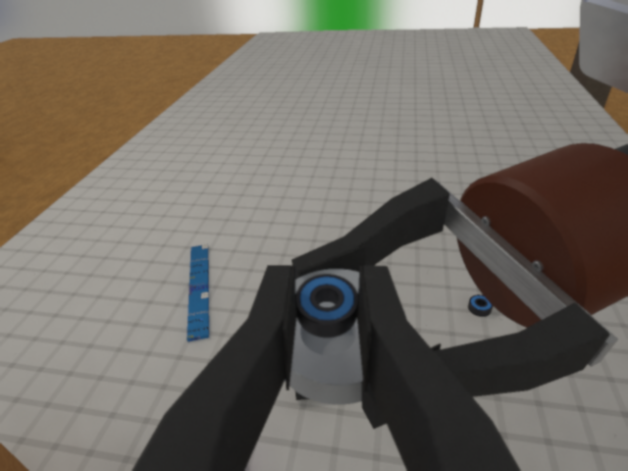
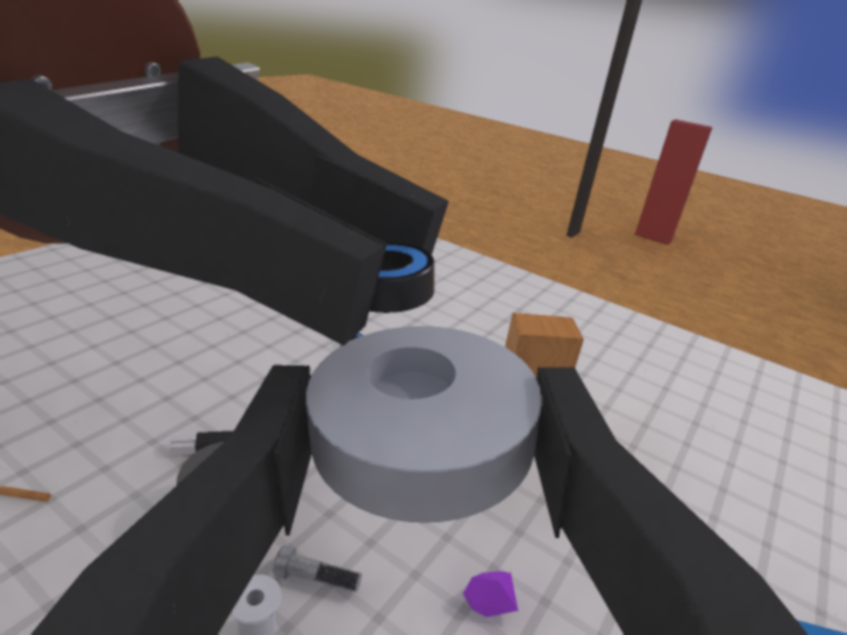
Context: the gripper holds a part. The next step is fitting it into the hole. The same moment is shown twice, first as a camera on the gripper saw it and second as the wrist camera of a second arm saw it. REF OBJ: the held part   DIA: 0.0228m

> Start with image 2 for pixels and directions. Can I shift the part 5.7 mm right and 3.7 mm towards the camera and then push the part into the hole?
Yes. It's already straight, so go ahead.
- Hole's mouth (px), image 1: (328, 330)
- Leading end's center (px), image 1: (326, 311)
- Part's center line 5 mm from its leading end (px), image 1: (326, 303)
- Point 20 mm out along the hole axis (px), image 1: (328, 300)
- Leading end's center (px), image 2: (389, 291)
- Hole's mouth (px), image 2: (411, 371)
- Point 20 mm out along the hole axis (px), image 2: (412, 305)
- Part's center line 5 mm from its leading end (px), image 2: (388, 273)
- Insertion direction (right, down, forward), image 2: [-0.02, 0.86, 0.50]
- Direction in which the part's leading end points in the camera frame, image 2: [0.01, 0.87, 0.49]
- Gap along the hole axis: 22.1 mm
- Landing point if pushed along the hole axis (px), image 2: (390, 363)
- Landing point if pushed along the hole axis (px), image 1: (326, 344)
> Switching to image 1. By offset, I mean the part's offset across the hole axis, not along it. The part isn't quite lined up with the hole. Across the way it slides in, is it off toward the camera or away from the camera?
toward
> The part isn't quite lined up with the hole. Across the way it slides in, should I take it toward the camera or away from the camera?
away
